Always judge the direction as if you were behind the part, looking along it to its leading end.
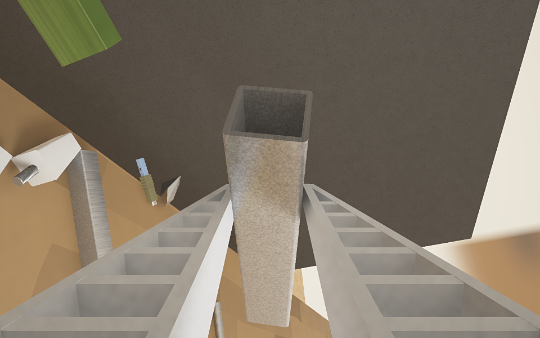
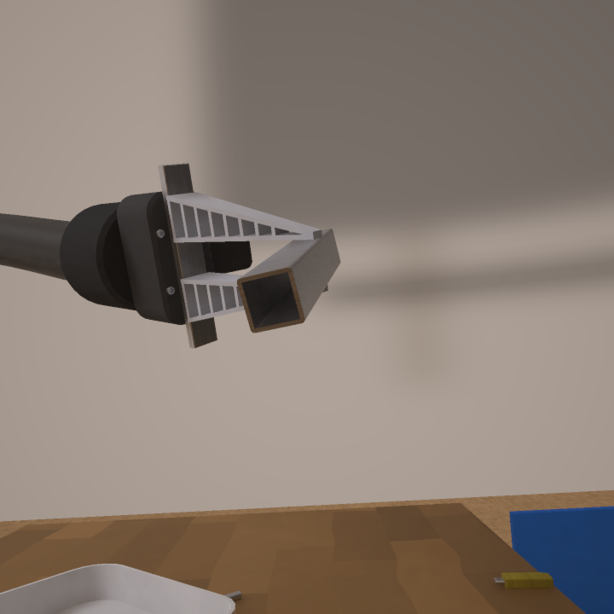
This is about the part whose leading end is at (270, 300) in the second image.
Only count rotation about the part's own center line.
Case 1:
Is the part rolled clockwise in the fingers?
Yes
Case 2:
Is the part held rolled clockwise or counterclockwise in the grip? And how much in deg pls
8.0 deg clockwise
